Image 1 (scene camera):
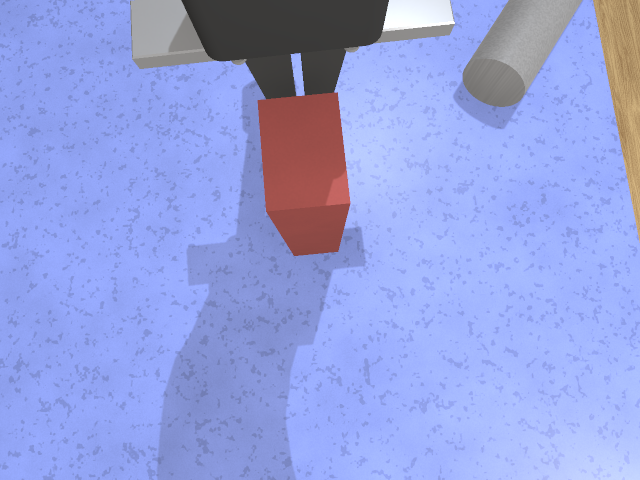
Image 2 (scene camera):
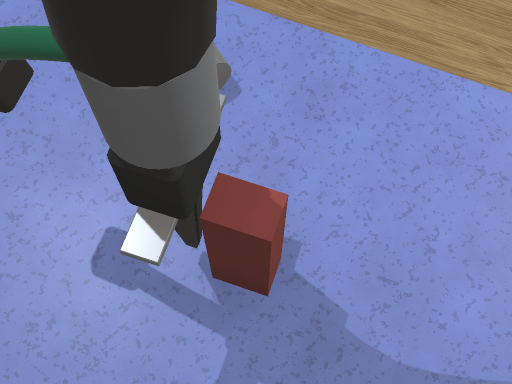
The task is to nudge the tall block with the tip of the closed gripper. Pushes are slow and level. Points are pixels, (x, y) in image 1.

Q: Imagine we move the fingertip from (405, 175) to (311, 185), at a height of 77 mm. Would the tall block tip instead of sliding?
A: Yes
